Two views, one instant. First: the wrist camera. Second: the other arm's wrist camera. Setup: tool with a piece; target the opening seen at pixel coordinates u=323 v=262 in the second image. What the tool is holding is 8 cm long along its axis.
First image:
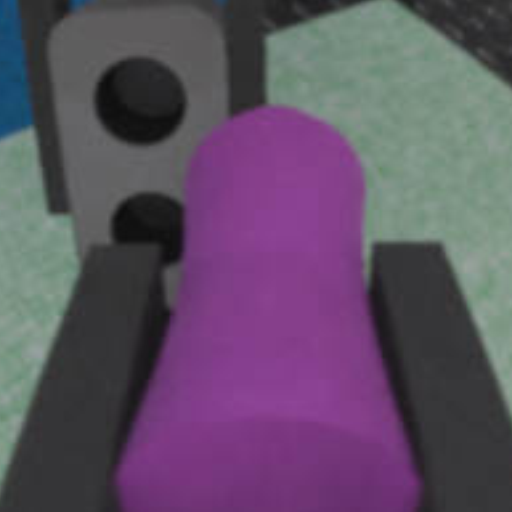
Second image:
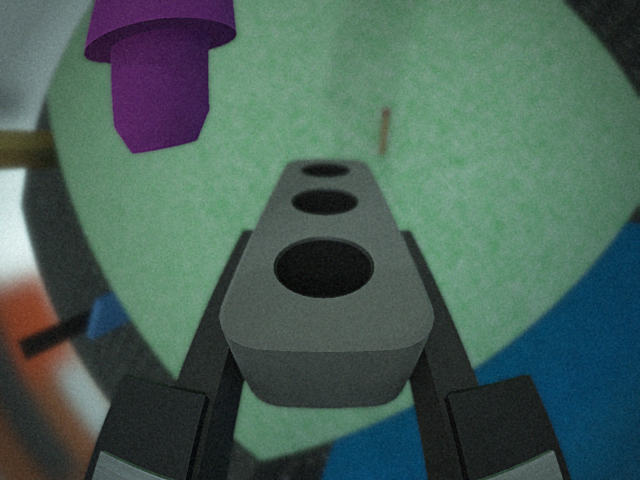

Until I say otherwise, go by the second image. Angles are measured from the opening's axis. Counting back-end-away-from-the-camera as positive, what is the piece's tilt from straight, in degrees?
3 degrees
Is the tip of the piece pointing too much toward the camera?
Yes
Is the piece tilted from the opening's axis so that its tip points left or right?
Left
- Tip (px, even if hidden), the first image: (276, 141)
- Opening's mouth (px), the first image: (139, 102)
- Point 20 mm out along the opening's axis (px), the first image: (121, 134)
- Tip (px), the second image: (164, 145)
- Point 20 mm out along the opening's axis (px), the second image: (323, 166)
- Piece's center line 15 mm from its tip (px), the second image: (159, 66)
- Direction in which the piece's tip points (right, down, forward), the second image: [-0.03, 0.88, 0.47]
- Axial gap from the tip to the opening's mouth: 25.7 mm
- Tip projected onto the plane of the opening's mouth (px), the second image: (192, 260)
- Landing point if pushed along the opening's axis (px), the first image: (275, 99)
